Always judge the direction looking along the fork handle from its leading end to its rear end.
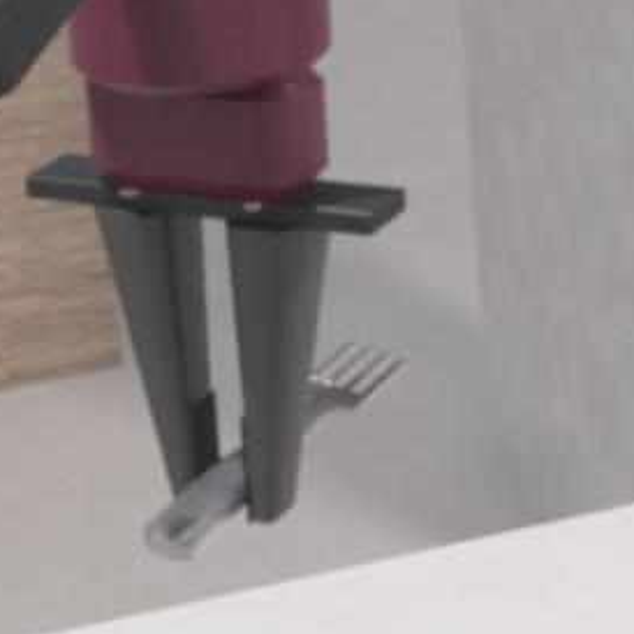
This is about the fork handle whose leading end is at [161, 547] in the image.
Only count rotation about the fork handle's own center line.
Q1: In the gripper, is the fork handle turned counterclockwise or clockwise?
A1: clockwise
